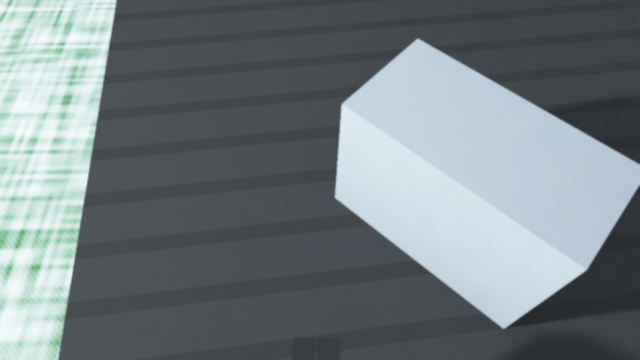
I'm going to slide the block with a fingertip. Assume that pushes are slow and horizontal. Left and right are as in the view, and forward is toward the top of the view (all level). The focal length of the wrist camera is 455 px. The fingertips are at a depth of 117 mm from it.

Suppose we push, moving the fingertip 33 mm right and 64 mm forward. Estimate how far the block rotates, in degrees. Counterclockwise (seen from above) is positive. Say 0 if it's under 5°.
-23
